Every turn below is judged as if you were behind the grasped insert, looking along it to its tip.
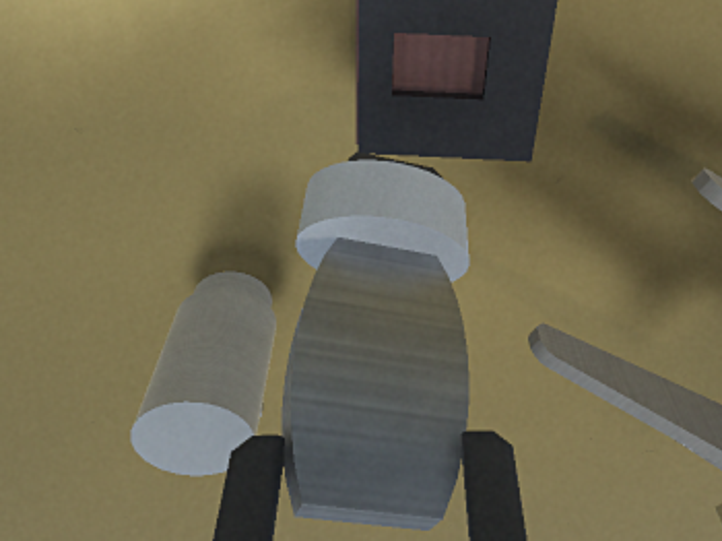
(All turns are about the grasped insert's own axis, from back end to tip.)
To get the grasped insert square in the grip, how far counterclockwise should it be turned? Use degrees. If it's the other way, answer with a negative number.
16
